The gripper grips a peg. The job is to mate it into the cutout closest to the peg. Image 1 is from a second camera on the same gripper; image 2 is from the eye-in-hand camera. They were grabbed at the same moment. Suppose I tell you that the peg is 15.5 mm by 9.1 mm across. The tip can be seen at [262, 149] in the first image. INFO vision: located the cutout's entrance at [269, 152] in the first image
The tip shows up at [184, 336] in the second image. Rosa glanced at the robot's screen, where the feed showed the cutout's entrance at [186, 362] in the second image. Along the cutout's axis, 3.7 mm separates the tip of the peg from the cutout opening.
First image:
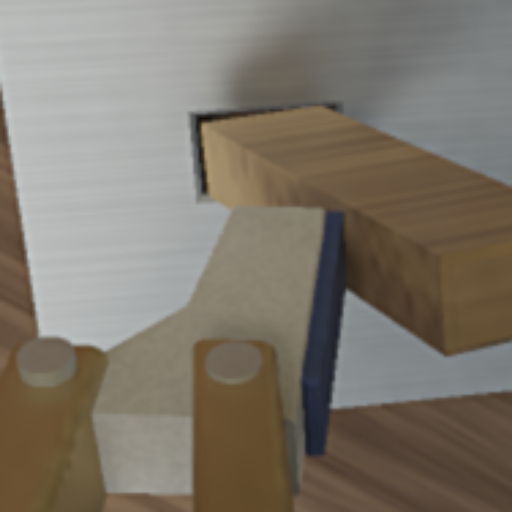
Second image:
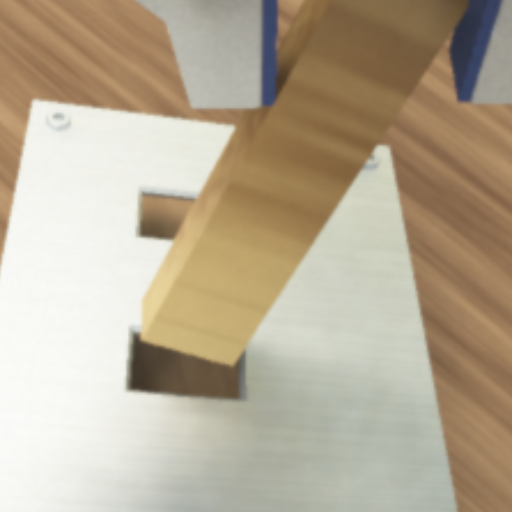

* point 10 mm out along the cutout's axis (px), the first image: [275, 187]
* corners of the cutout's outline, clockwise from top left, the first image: [195, 116], [336, 107], [339, 187], [202, 197]
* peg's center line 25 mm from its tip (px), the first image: [338, 189]
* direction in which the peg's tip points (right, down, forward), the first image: [-0.46, -0.26, 0.85]
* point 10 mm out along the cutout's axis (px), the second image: [196, 326]
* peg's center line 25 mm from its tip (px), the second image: [255, 218]
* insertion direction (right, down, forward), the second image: [-0.19, 0.63, 0.75]
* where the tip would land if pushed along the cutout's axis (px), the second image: [181, 349]
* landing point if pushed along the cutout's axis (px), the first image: [260, 136]

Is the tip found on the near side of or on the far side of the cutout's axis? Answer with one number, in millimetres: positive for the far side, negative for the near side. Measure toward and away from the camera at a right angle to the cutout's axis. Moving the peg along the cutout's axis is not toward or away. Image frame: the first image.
-2.4

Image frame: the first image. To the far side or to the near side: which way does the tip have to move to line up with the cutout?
far side

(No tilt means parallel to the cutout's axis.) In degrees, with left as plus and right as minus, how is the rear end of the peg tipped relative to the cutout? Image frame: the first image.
-17°

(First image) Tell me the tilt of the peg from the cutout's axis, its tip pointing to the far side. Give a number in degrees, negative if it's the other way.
11

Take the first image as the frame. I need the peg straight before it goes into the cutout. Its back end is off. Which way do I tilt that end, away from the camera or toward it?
Away from the camera.

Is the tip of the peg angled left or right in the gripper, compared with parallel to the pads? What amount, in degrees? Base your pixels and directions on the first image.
27 degrees left

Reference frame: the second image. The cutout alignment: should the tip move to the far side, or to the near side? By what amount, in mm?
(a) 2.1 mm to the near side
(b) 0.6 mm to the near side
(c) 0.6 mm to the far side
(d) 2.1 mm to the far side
a
